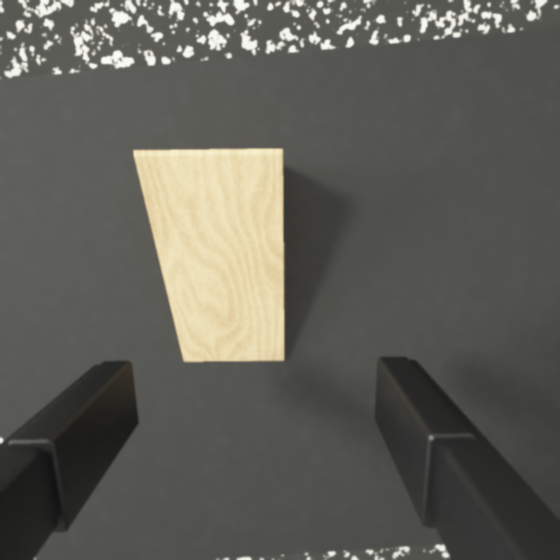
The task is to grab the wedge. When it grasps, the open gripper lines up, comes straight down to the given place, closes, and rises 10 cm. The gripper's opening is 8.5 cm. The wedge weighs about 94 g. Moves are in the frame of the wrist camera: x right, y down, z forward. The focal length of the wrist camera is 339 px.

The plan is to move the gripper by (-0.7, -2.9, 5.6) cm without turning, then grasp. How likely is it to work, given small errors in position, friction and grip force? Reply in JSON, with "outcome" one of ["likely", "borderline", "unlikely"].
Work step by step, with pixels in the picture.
Open fingertips: (167, 302) and (331, 299)
Their height above the table: 1.5 cm
Way in: clear.
The fingers overlap it by 0.8 cm from their tips.
Width at the pads: 5.9 cm
Once gripped, the pads press on it about 10° from head-on.
Weight: about 94 g
Center of mass: (225, 241), 2.9 cm horizontally from the middle of where it's gripped
The pads can hold that.
Answer: {"outcome": "likely"}

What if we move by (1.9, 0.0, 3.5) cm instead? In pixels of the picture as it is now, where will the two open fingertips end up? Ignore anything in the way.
(209, 367) and (394, 364)

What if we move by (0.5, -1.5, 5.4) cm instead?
(190, 329) and (354, 327)

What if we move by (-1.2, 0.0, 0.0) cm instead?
(102, 393) and (341, 389)

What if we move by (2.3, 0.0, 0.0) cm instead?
(200, 393) and (440, 389)

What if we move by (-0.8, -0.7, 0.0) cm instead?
(113, 373) and (352, 369)

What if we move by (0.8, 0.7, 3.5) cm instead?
(186, 382) and (371, 379)

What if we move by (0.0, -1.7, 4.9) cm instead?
(177, 327) and (347, 324)
